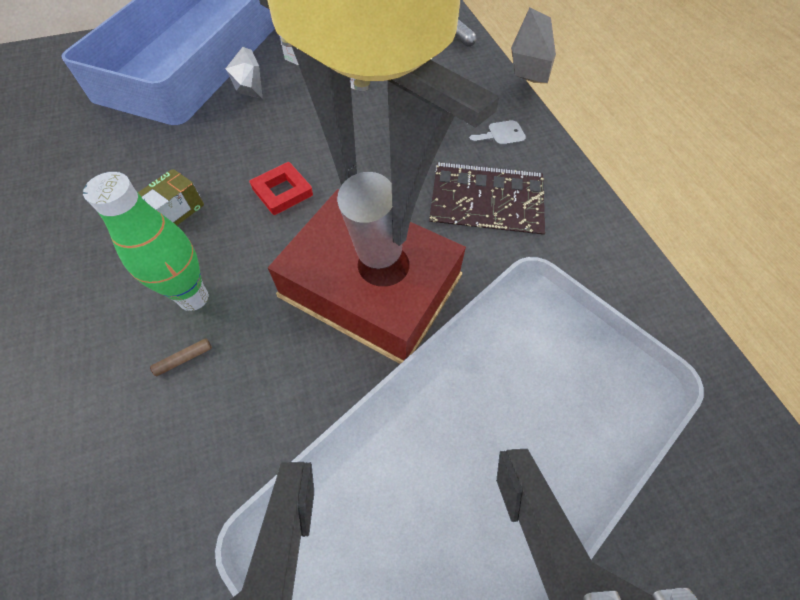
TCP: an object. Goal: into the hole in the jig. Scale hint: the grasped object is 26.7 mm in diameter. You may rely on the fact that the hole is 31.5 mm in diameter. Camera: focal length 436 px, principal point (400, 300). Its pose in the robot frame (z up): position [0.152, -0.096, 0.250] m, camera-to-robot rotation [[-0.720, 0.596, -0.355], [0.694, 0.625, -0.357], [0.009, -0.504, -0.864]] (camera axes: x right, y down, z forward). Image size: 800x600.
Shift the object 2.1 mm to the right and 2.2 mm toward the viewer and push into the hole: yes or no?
No. Swing the object's upper end 5 degrees to the right and 12 degrees away from the viewer, pivoting on its leading end. Then make that move, and slide it straight in.
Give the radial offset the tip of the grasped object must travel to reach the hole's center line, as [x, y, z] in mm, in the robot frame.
[-0.2, 3.1, 0.0]
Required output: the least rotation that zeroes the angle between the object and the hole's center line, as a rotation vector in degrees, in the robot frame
[6, -11, 0]
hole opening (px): (383, 264)
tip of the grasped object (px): (379, 246)
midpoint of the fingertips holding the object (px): (376, 224)
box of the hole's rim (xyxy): [357, 243, 409, 286]
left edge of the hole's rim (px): (357, 265)
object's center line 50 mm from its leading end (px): (367, 201)
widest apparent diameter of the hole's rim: 52 px
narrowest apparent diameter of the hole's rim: 43 px
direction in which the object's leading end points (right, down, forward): [0.07, 0.31, 0.95]
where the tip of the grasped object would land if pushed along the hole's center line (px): (379, 261)
